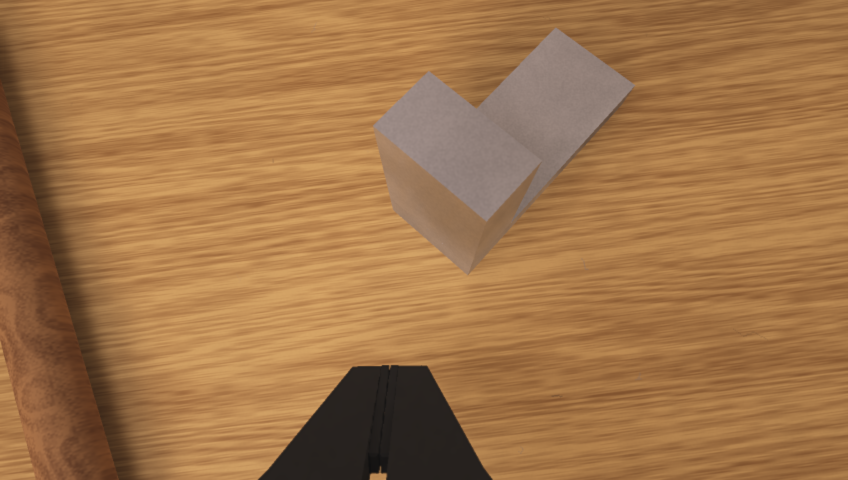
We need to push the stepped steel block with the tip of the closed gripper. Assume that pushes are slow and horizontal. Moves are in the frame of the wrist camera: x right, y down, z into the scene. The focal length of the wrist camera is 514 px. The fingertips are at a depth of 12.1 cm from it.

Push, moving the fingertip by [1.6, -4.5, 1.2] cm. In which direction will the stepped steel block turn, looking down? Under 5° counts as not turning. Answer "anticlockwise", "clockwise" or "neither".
neither

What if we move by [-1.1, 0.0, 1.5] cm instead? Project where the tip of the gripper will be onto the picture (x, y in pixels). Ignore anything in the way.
[352, 357]

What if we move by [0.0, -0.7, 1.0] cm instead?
[393, 335]
